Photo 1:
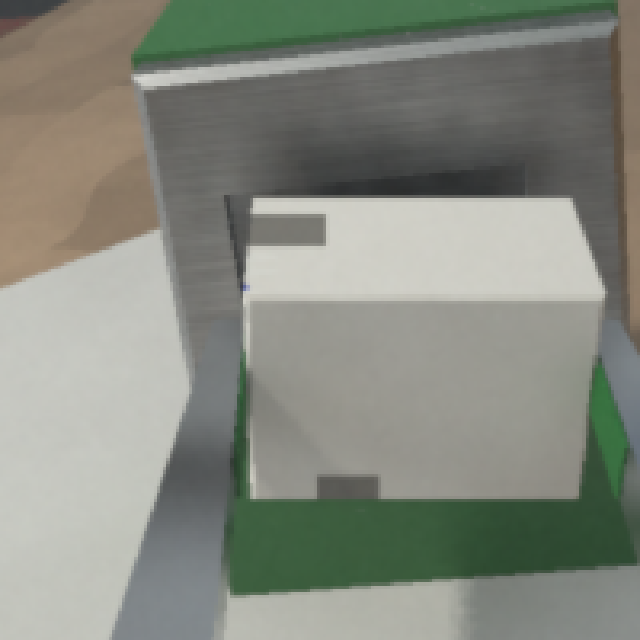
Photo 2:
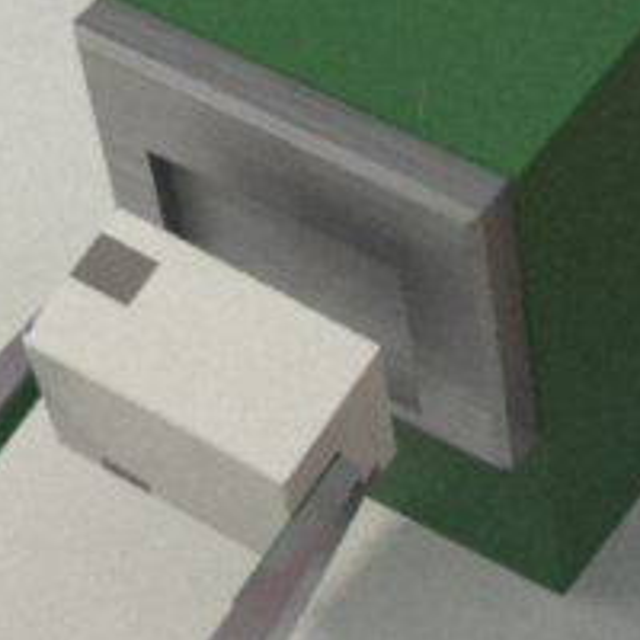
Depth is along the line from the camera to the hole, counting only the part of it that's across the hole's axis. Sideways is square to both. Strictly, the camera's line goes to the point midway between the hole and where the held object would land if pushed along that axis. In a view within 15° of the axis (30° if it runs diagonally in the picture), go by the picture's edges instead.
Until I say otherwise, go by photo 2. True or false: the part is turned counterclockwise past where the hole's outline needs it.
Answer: False
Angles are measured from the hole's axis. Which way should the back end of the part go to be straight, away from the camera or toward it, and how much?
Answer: Toward the camera, 6 degrees.
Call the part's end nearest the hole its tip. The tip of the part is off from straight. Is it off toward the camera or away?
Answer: toward
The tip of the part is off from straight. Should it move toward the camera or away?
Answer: away
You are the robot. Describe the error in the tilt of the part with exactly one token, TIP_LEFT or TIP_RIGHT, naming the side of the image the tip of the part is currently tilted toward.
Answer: TIP_LEFT
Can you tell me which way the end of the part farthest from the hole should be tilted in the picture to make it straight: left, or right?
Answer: Left
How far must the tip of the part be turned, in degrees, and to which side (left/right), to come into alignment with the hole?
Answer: 5 degrees, right
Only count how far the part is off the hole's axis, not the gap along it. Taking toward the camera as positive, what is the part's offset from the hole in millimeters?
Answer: 4 mm
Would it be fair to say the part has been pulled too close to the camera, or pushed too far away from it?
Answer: pulled
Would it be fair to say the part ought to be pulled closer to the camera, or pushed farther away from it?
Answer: pushed
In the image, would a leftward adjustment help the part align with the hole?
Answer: Yes
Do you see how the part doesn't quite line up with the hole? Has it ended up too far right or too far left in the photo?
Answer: It's ended up too far right.
